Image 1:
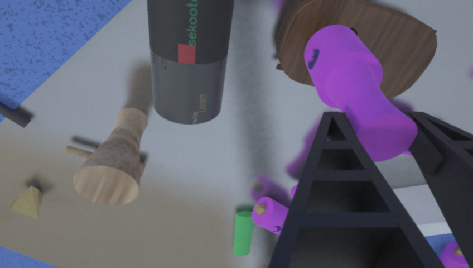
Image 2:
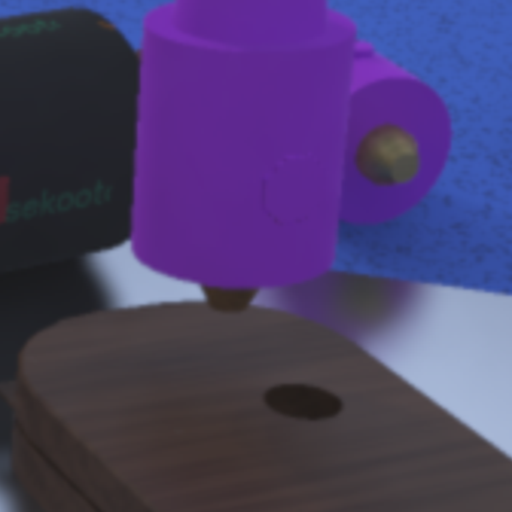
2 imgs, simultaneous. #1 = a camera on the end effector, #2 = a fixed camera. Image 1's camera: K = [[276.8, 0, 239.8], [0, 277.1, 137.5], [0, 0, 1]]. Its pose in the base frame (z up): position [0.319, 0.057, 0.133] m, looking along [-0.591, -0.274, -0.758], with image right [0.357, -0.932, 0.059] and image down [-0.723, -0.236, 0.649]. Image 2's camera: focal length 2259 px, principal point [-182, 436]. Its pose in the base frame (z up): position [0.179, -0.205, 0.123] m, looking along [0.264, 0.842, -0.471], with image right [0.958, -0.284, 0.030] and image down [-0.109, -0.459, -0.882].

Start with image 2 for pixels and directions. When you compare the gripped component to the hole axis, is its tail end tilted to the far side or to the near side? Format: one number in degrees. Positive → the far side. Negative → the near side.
2
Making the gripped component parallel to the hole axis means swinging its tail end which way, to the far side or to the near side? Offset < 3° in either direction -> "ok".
ok
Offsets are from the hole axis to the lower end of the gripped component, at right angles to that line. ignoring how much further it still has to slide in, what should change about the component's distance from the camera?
make it closer
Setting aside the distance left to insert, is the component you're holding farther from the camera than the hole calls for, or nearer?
Farther
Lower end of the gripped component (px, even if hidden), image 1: [327, 45]
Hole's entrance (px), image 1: [348, 37]
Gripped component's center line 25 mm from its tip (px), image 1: [343, 73]
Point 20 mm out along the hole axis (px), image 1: [365, 56]
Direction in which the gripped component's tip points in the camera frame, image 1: [0.00, -0.65, 0.76]
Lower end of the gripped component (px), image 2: [228, 305]
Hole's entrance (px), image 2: [302, 401]
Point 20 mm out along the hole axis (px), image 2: [327, 230]
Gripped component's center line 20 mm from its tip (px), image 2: [241, 130]
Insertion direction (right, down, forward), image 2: [-0.03, 0.88, 0.47]
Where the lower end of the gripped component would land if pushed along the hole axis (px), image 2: [220, 363]
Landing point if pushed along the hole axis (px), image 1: [322, 39]
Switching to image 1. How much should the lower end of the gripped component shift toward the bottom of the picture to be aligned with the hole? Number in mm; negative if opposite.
-0.6
